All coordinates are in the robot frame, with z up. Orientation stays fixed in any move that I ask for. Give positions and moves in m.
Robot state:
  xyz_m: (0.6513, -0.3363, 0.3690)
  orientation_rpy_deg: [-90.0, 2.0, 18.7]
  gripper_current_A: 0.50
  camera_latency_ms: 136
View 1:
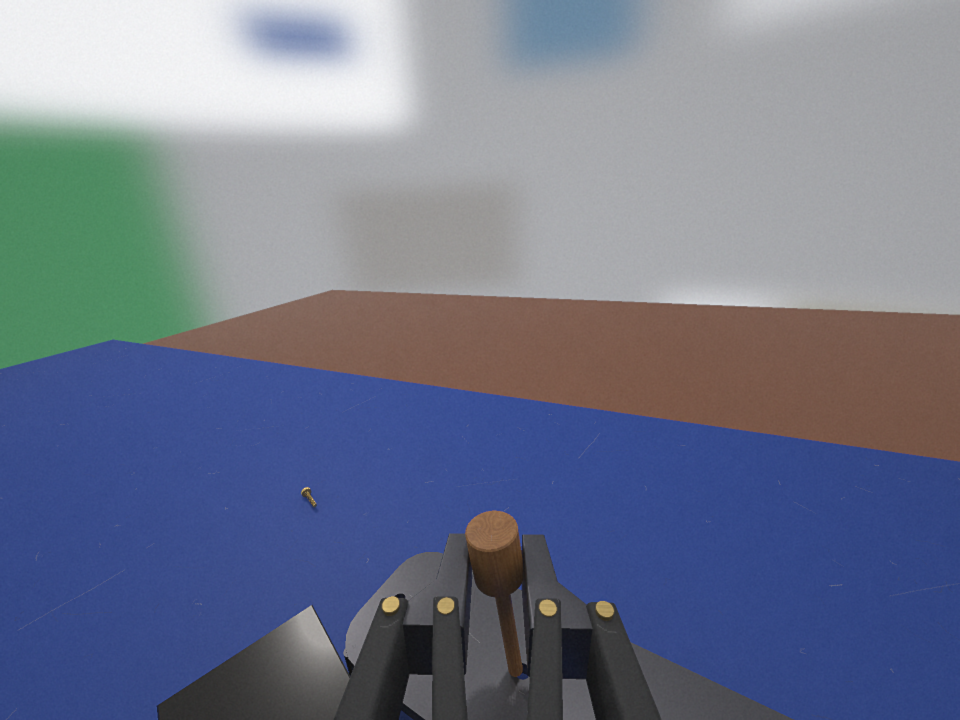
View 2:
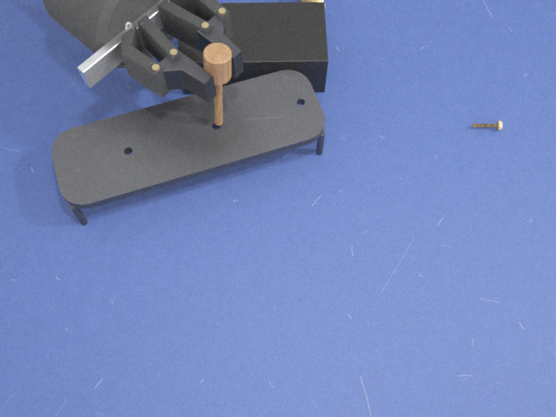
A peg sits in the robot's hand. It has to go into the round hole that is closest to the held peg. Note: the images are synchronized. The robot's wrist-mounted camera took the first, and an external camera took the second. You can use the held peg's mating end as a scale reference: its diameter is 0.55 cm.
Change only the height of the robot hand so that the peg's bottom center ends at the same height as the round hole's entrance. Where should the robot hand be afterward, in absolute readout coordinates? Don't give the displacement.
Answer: (0.6513, -0.3363, 0.3675)
